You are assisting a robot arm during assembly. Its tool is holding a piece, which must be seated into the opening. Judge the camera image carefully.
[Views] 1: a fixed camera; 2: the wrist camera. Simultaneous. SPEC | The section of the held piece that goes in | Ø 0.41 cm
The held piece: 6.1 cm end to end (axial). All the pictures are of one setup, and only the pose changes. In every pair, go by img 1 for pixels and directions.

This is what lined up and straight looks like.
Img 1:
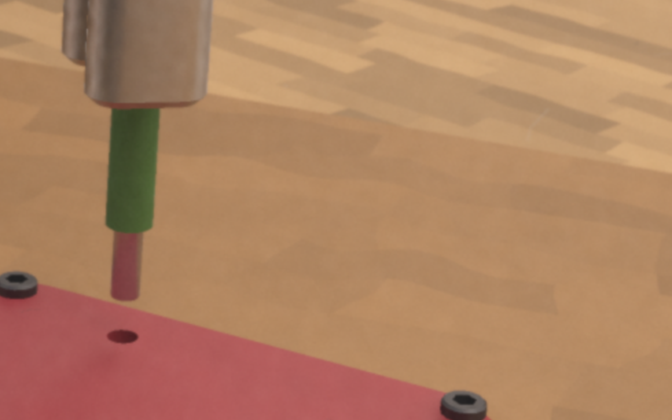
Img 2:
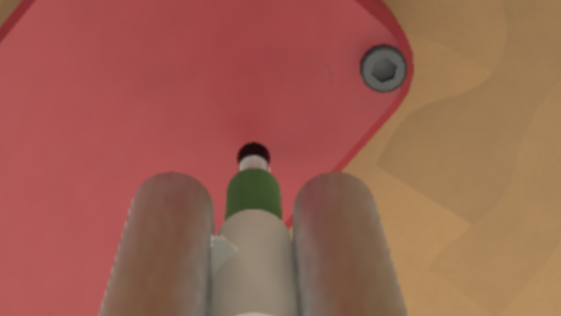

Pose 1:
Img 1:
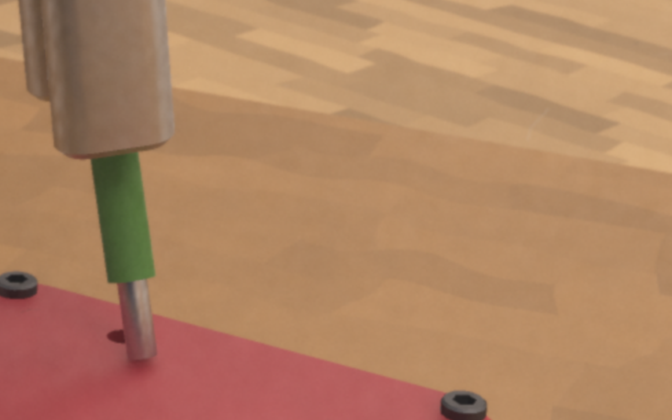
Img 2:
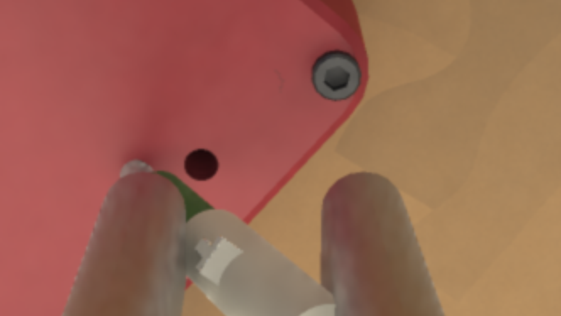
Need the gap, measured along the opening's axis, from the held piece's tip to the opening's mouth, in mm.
0.9 mm

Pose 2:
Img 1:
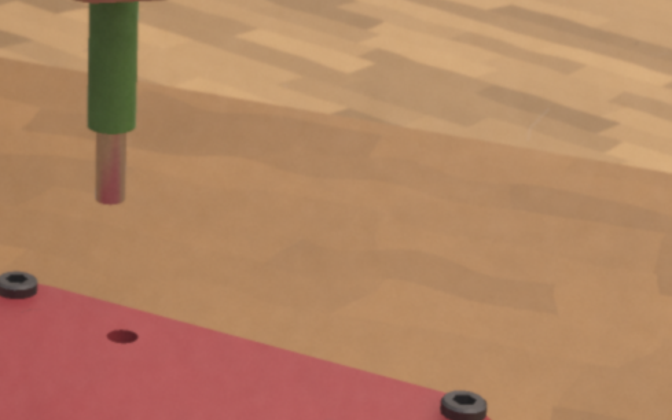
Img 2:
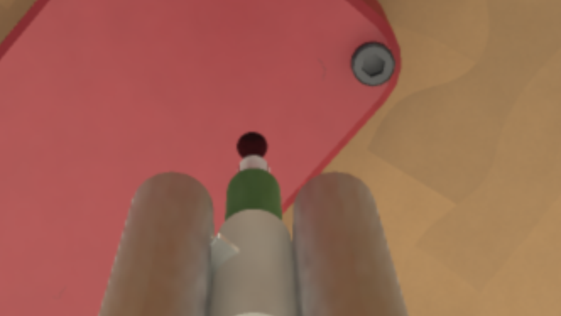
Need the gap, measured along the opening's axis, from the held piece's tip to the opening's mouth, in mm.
20.4 mm

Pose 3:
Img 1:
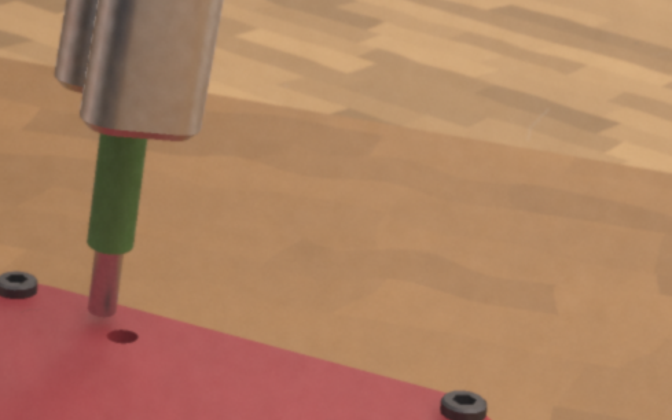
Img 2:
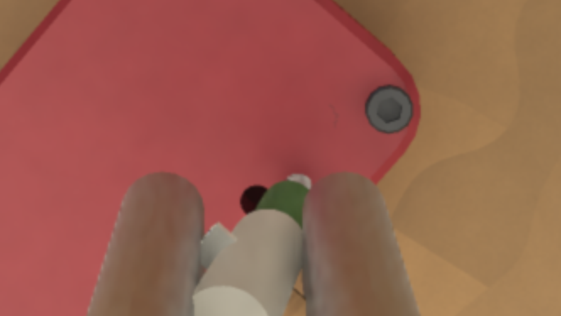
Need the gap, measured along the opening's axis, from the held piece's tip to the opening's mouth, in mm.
1.6 mm

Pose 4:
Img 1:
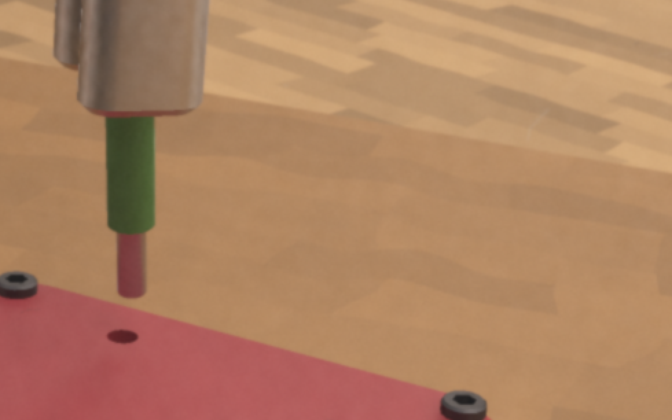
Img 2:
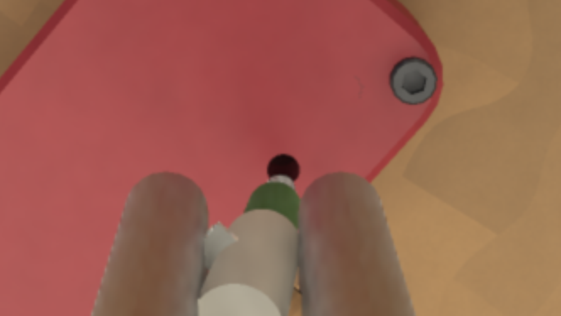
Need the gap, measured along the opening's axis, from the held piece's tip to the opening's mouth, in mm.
7.0 mm

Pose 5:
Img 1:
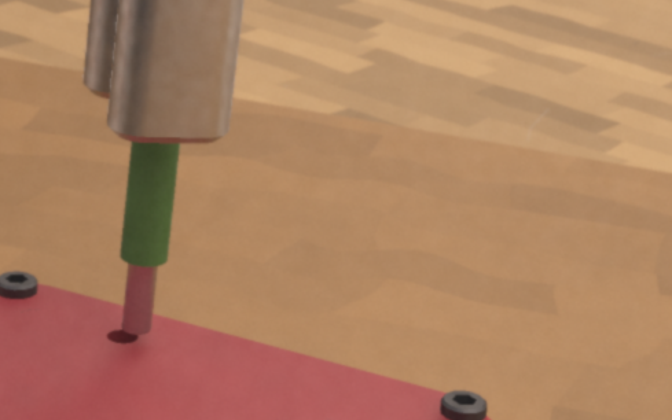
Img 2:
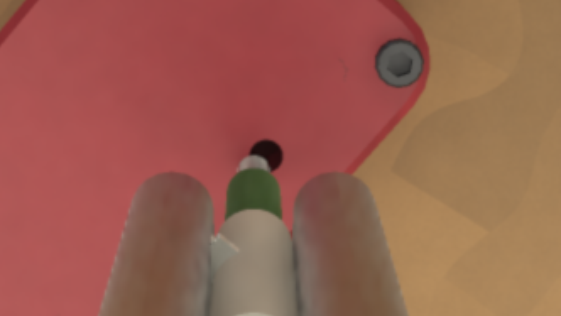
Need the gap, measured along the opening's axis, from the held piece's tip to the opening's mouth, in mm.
1.9 mm
